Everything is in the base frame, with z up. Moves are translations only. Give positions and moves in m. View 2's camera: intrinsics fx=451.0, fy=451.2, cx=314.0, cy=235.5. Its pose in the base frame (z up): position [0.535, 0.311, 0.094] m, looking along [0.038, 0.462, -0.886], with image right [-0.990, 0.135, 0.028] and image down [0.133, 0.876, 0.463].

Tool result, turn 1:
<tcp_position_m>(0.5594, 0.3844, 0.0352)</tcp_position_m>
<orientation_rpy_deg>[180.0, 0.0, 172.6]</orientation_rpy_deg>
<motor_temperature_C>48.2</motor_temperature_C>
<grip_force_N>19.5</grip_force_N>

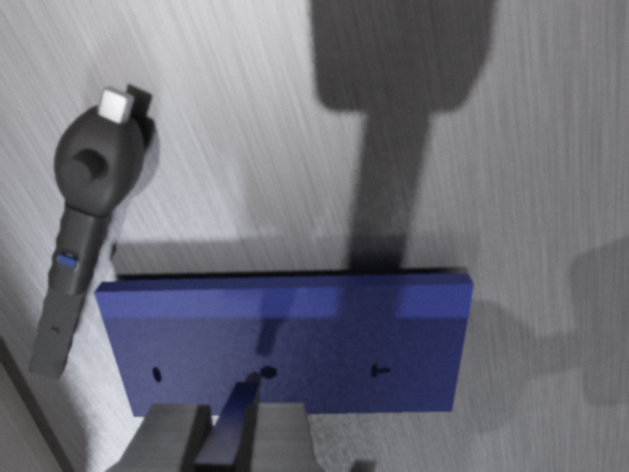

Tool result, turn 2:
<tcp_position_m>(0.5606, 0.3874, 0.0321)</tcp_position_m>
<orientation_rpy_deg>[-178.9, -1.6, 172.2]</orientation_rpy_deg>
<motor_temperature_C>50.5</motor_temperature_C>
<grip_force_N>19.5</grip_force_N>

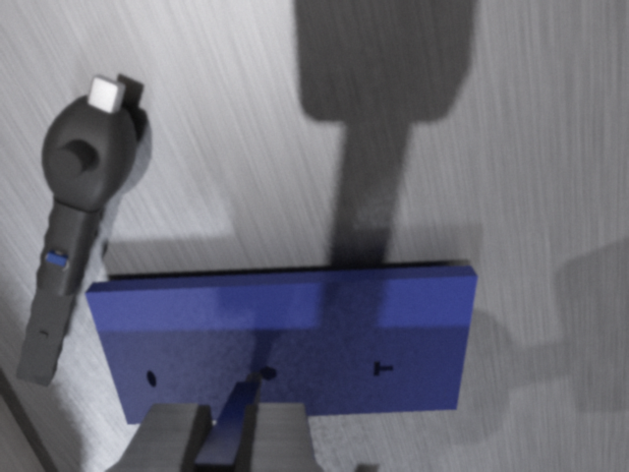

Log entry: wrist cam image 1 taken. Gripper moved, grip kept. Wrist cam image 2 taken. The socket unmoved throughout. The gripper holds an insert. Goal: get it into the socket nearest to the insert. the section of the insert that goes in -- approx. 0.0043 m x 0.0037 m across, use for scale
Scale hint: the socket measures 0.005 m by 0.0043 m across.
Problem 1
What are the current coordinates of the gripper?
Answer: (0.5606, 0.3874, 0.0321)
